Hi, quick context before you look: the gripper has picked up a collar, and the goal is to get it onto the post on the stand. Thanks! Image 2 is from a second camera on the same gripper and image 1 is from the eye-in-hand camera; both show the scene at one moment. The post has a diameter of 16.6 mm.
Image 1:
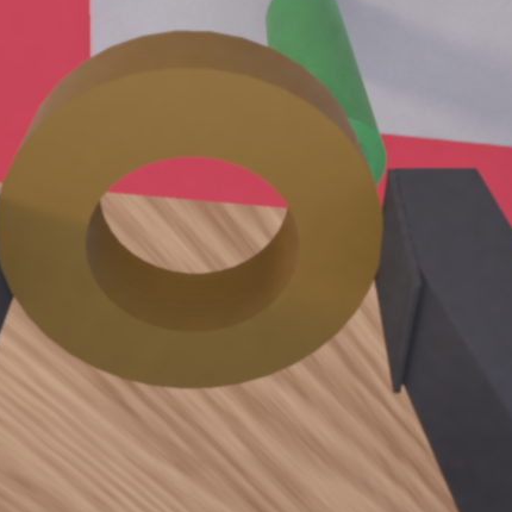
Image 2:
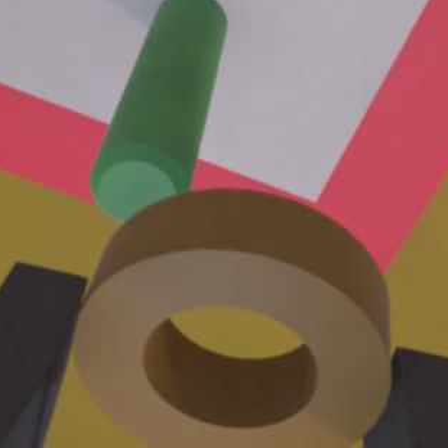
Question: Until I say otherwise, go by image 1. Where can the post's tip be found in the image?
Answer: (333, 171)
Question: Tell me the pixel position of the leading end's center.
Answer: (195, 197)
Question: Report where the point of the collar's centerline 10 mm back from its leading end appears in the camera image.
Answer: (194, 239)
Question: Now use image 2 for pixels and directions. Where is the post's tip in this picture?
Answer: (137, 193)
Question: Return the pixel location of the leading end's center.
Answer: (241, 302)
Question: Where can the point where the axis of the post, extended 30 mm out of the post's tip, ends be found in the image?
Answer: (92, 334)
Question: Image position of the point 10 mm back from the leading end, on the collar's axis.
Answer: (232, 355)
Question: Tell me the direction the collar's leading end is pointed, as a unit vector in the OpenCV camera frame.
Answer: [0.10, -0.47, 0.88]
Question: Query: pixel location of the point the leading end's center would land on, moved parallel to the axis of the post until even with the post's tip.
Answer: (248, 245)
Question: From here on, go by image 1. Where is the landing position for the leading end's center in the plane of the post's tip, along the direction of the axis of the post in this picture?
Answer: (199, 147)
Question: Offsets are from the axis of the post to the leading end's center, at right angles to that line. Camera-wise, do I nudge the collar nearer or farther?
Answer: farther
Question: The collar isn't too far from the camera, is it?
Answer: No, it isn't.
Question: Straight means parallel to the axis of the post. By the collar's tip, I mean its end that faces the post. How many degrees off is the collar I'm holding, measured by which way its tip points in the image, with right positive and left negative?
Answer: -2°
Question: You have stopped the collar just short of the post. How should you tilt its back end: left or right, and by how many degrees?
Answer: Left, 2°
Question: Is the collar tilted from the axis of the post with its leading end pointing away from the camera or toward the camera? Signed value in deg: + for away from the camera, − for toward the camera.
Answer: 4
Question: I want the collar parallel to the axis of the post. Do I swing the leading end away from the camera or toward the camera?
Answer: toward
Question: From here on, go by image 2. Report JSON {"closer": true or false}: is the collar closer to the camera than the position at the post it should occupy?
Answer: {"closer": false}
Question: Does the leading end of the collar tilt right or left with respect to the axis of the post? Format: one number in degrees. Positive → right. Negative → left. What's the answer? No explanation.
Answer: 2
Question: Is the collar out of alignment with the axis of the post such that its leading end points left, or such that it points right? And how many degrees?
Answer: right, 2°
